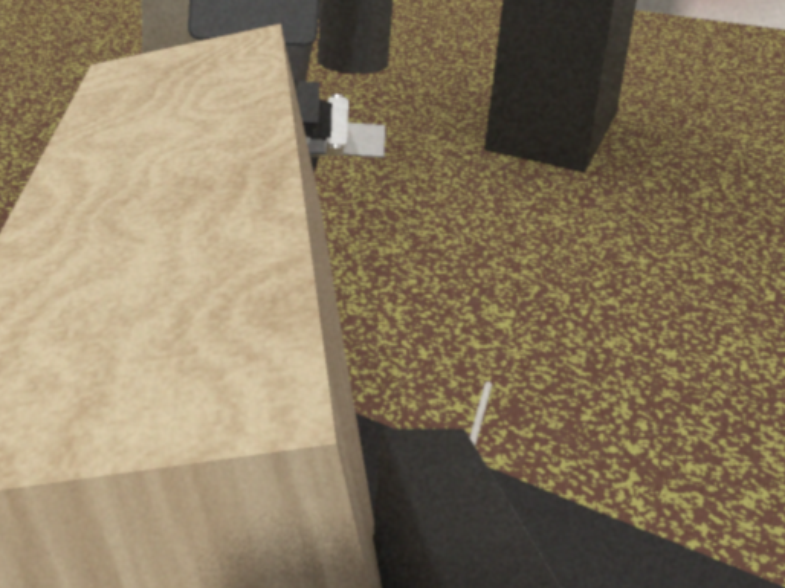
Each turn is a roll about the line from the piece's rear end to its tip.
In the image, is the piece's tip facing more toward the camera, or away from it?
Away
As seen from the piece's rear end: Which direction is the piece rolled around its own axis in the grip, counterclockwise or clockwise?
Counterclockwise
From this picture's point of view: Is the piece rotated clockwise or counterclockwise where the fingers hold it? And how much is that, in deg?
14° counterclockwise
